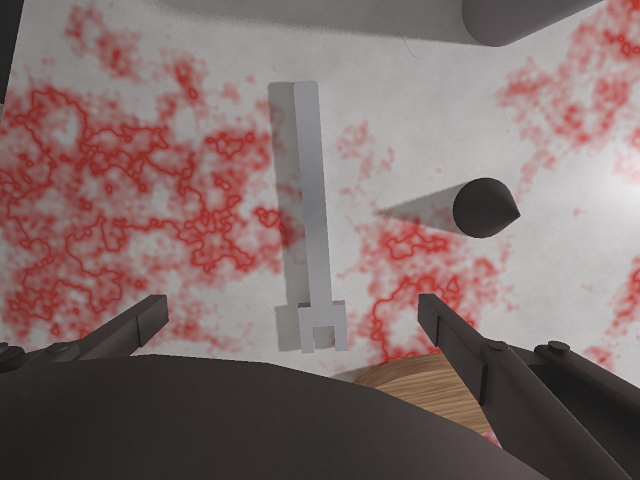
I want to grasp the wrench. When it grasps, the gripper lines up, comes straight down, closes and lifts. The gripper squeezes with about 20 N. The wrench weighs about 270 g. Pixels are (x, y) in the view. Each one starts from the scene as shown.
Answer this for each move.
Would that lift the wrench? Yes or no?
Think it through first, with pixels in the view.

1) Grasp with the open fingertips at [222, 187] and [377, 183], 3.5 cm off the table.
Way in: clear.
Between the pads: nothing. They close 2.5 cm short of it.
Answer: No

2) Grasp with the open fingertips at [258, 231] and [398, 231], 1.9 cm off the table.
Way in: clear.
Between the pads: nothing. They close 0.9 cm short of it.
Answer: No

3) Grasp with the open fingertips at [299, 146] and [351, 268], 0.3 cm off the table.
Way in: a finger hits the wrench at [298, 146].
Answer: No

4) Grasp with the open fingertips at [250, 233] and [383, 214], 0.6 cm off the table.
Way in: clear.
The fingers overlap it by 0.4 cm from their tips.
Width at the pads: 1.6 cm
Once gripped, the pads press on it head-on.
Weight: about 270 g
Center of mass: [316, 238], 1.0 cm horizontally from the middle of where it's gripped
The pads can hold that.
Answer: Yes

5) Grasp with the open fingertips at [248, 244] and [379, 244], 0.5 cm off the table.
Way in: clear.
The fingers overlap it by 0.4 cm from their tips.
Width at the pads: 1.6 cm
Once gripped, the pads press on it head-on.
Weight: about 270 g
Center of mass: [316, 238], 0.5 cm horizontally from the middle of where it's gripped
The pads can hold that.
Answer: Yes

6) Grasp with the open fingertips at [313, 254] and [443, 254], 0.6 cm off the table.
Way in: a finger hits the wrench at [312, 248].
Answer: No
